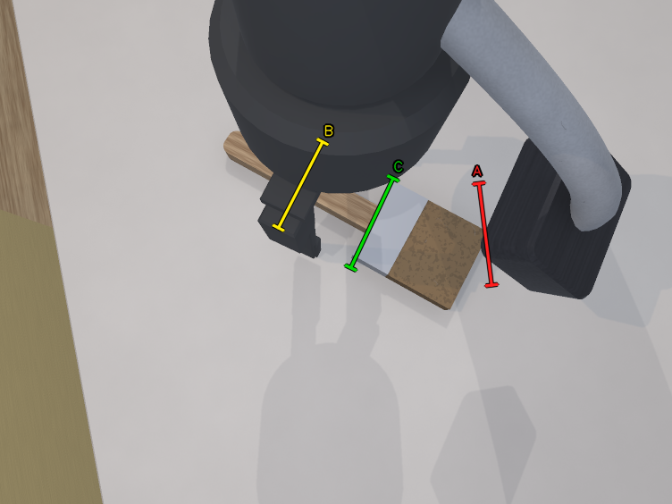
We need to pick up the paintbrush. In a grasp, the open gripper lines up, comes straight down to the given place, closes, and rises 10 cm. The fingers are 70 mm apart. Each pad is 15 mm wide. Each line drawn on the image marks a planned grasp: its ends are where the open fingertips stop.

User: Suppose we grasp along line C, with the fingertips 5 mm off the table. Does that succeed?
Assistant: Yes.
